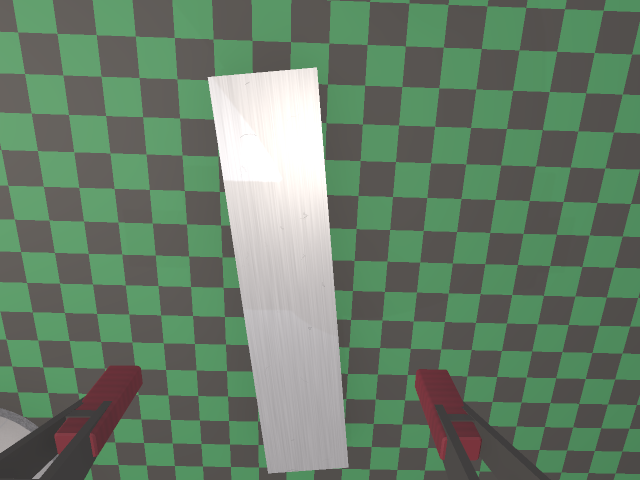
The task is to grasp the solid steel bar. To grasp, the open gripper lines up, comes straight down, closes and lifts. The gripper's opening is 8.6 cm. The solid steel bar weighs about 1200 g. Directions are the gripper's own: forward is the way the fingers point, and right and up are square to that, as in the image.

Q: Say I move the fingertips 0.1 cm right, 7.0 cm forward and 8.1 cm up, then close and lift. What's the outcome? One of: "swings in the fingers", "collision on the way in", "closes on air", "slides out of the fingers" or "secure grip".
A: swings in the fingers

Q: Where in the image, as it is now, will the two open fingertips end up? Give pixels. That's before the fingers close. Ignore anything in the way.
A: (190, 106) and (396, 110)

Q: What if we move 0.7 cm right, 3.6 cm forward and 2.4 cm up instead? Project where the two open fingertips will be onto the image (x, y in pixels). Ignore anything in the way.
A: (192, 263) and (417, 266)

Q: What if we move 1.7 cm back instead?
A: (118, 412) and (428, 415)
